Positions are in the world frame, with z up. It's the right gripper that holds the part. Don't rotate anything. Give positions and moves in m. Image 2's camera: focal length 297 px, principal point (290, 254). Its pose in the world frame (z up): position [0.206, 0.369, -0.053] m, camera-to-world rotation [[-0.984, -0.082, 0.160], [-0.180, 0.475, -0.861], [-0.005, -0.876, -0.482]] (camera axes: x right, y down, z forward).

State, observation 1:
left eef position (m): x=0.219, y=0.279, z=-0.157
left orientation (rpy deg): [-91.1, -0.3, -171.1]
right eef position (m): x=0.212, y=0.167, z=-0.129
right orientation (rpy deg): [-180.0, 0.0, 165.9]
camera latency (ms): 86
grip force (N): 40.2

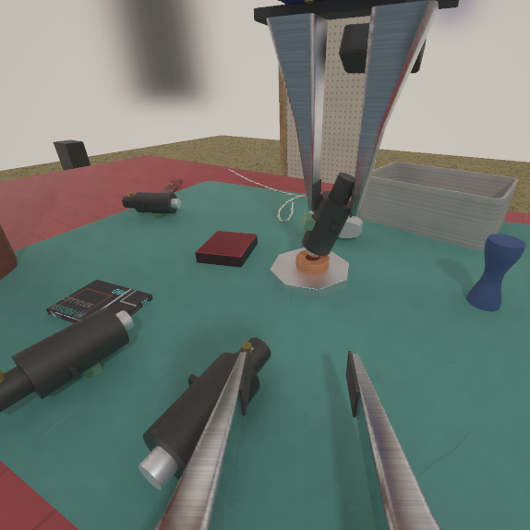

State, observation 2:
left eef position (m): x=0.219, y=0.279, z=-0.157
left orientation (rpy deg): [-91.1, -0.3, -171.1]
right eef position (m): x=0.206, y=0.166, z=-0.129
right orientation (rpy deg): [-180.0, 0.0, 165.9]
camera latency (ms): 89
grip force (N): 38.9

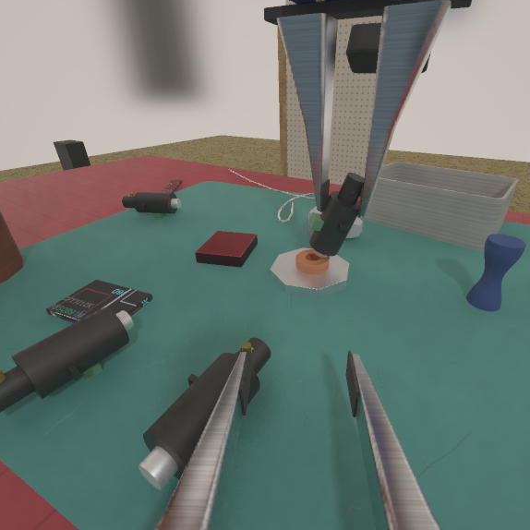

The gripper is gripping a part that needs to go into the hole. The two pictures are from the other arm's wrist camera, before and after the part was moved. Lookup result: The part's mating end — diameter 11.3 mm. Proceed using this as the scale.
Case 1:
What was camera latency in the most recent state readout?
89 ms
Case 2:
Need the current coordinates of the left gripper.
x=0.219, y=0.279, z=-0.157
